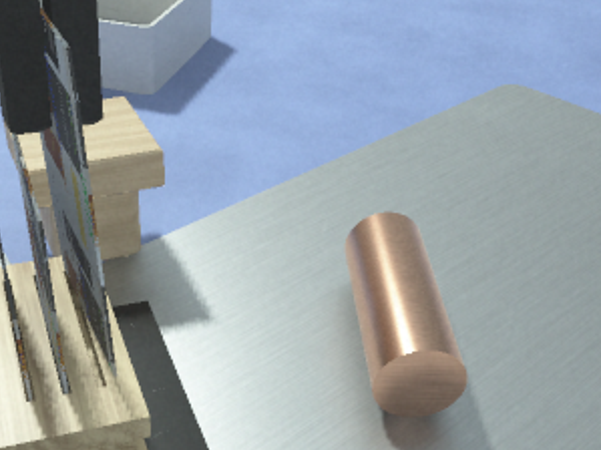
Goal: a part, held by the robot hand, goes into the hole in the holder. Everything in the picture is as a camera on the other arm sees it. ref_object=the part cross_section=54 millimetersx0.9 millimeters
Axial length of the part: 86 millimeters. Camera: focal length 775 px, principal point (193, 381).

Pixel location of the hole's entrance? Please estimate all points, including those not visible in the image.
(83, 323)
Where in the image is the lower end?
(88, 317)
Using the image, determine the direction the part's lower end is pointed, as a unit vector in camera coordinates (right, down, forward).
[0.03, 0.72, 0.70]
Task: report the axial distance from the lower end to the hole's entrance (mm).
2.5 mm
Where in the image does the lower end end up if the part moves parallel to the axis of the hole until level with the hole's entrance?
(89, 324)
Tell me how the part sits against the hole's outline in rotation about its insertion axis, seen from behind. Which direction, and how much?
Counterclockwise, 5 degrees
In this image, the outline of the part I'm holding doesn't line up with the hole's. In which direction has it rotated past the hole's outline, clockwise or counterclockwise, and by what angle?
Counterclockwise, 5°.
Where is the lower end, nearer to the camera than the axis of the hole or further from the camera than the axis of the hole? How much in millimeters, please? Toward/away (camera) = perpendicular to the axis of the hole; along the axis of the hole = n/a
nearer, 0.6 mm
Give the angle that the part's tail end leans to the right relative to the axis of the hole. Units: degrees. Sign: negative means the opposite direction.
-2
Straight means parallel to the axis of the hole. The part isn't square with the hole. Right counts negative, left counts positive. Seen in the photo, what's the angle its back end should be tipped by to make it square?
-2°
